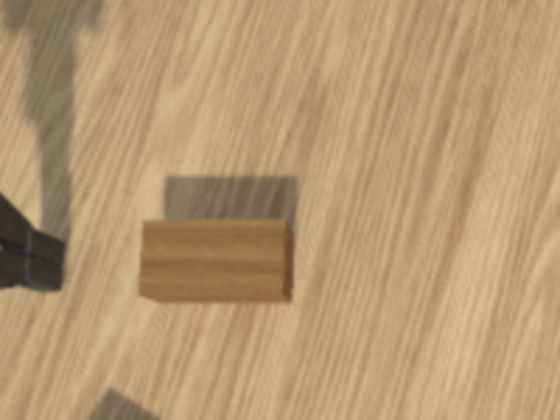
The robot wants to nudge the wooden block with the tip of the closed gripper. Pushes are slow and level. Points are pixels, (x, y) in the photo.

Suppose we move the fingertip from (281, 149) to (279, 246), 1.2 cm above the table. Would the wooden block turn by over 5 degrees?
Yes.
